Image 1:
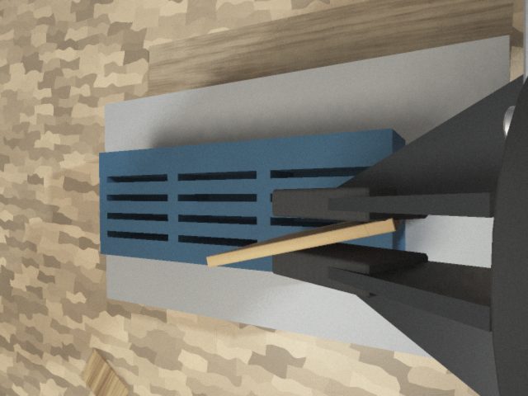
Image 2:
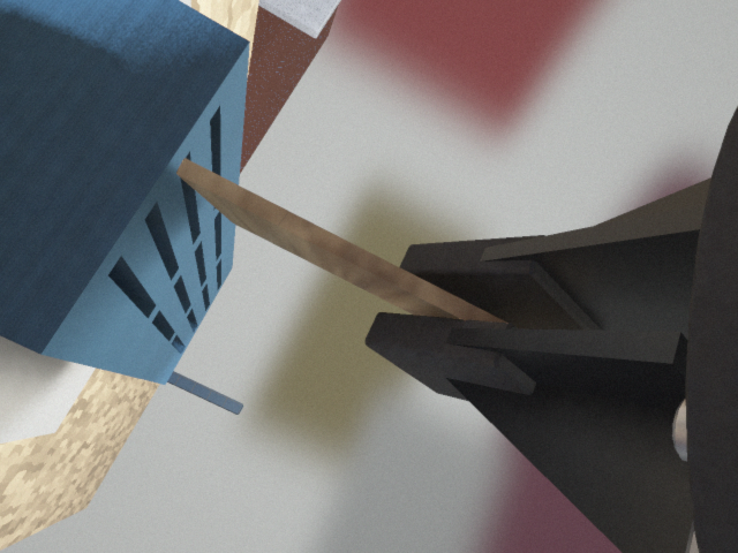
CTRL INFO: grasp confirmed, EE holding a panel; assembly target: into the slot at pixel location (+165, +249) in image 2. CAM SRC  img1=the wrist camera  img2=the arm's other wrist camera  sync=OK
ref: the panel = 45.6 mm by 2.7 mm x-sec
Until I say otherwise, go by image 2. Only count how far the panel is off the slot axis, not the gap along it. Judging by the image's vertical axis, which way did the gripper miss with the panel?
Up

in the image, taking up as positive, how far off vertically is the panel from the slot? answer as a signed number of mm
+13 mm

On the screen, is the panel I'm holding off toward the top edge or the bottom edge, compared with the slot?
top

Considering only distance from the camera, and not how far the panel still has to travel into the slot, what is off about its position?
It is too close to the camera

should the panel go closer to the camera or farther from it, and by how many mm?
farther from the camera, 9 mm

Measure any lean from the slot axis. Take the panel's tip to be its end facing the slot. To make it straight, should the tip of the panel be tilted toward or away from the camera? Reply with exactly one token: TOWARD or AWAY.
TOWARD

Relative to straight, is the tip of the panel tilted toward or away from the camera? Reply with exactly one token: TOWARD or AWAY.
AWAY

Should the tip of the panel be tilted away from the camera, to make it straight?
No
